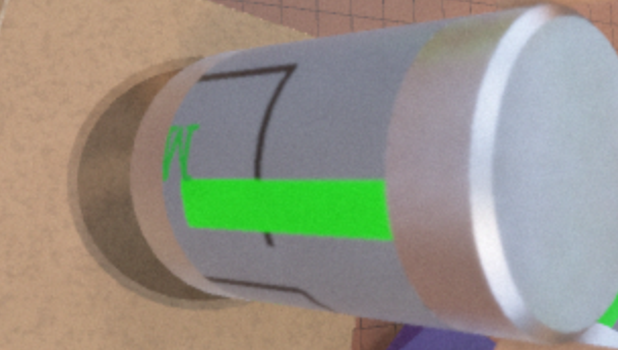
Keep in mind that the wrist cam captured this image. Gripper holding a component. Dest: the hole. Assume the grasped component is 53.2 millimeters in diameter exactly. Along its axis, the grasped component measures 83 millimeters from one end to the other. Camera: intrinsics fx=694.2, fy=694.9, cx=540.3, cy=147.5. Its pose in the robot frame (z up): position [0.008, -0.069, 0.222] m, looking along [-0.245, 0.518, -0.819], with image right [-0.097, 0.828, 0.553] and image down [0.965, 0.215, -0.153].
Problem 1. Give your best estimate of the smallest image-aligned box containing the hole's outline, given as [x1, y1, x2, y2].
[79, 65, 332, 301]
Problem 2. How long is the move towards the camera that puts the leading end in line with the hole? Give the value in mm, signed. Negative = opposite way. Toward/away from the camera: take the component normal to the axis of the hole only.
+2.8
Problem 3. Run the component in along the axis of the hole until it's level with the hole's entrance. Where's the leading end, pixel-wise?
(232, 178)
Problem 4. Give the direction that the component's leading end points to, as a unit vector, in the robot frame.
[-0.03, -0.43, -0.90]
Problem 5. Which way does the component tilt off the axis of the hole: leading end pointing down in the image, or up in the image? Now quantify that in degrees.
Up, 12°
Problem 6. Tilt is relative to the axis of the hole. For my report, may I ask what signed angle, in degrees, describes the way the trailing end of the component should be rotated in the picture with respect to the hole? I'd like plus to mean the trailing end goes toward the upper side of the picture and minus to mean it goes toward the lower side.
+12°
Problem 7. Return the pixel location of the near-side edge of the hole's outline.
(87, 226)
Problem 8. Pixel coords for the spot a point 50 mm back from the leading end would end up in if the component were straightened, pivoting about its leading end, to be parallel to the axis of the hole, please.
(341, 141)
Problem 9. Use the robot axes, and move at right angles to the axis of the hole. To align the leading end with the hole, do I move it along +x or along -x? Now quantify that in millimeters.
+x, 1.0 mm
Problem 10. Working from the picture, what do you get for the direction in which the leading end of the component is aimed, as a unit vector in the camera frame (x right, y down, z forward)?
[-0.85, 0.02, 0.52]
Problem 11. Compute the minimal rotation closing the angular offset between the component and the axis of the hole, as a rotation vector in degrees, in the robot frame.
[20, -1, 0]
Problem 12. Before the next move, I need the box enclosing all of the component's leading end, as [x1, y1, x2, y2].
[136, 61, 334, 286]
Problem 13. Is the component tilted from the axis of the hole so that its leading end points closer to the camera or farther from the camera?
Closer
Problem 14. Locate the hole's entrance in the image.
(219, 180)
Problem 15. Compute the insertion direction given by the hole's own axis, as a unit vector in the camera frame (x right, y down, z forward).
[-0.63, 0.13, 0.77]
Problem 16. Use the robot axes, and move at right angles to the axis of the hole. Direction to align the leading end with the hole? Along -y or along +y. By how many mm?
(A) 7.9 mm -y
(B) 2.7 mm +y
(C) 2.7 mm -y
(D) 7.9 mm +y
C
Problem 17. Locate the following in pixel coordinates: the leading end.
(248, 173)
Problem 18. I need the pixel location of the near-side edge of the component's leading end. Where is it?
(142, 218)
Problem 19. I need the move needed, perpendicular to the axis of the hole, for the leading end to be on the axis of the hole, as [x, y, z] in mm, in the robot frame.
[1.0, -2.7, 0.2]
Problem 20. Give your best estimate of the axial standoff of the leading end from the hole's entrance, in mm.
12.8 mm
